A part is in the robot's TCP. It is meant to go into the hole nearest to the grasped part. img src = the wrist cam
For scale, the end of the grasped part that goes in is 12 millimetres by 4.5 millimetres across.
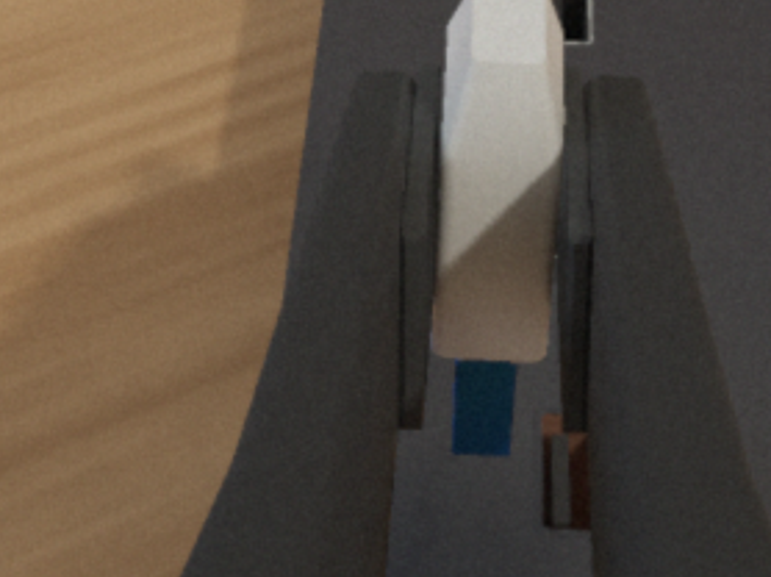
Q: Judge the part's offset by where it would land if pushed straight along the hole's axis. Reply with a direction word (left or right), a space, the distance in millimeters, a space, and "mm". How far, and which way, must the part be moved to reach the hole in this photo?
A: right 7.7 mm
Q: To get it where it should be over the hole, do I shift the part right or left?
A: right
